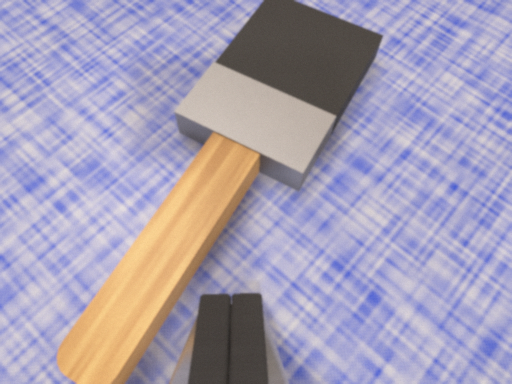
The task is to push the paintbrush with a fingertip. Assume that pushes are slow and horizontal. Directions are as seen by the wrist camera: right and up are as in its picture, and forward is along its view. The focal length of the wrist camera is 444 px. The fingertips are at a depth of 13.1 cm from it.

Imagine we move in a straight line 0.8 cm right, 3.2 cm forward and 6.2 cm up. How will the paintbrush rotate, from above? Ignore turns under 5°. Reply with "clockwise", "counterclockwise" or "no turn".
no turn

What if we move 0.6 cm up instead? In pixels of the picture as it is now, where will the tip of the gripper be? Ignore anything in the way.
[231, 287]

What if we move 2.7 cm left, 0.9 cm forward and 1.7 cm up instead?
[146, 248]
